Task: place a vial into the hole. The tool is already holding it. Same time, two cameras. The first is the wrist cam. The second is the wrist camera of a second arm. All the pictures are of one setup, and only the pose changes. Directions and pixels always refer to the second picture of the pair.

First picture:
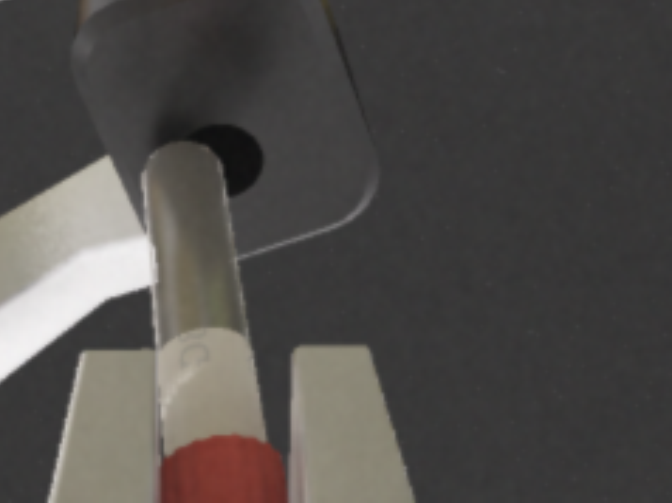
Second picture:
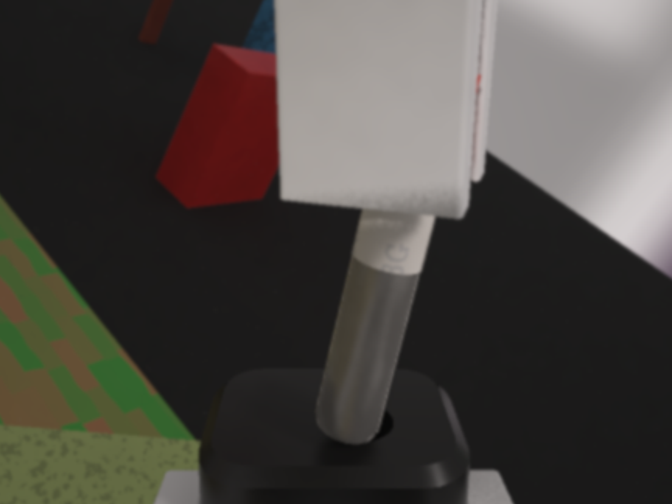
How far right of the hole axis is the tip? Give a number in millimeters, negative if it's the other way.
-1.7
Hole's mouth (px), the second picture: [358, 420]
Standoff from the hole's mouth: 1.7 mm

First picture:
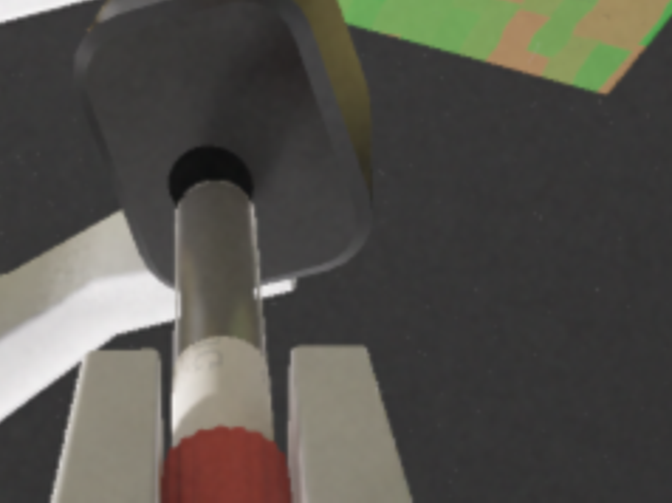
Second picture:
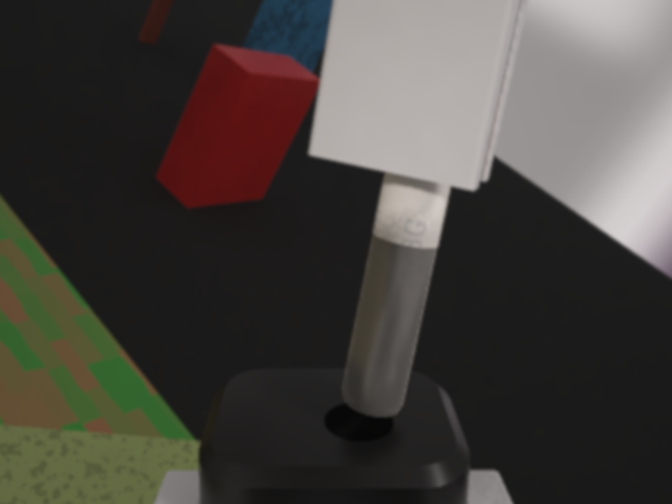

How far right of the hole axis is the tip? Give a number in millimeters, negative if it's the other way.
+1.5
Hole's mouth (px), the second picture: [358, 420]
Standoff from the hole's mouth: 2.4 mm

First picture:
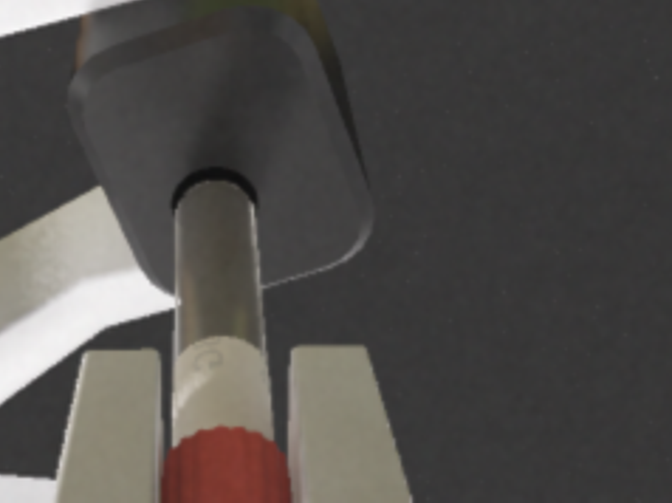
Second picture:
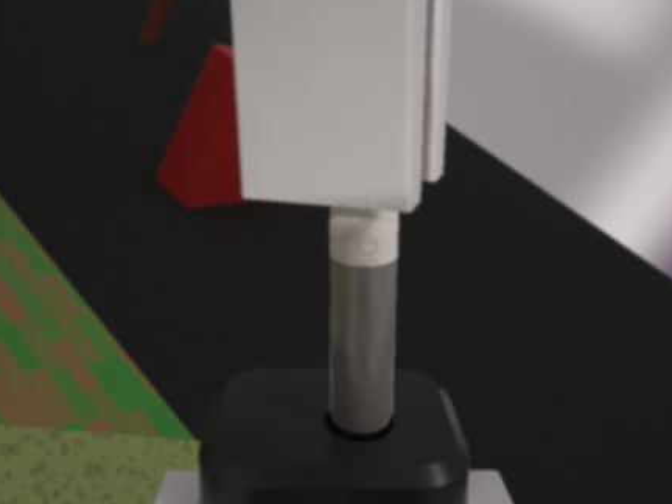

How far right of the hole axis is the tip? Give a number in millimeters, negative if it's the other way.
+0.3
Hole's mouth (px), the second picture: [358, 420]
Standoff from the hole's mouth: 0.6 mm
